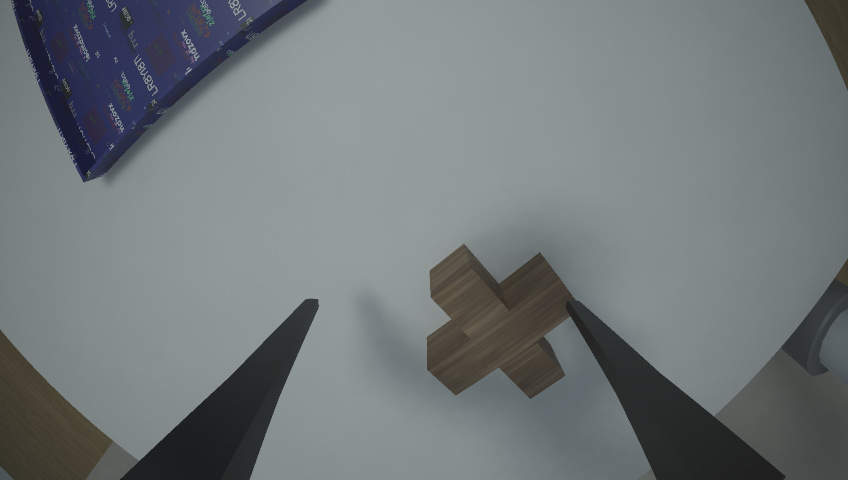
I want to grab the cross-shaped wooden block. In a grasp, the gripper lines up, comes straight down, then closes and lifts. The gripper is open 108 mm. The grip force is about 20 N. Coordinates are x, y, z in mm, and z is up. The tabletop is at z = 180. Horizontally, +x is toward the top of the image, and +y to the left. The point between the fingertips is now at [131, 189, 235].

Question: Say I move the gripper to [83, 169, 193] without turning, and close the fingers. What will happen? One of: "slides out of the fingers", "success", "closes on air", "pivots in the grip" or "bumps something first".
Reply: success

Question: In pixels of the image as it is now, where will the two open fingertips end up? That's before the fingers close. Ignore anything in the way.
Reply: [378, 343] and [563, 341]
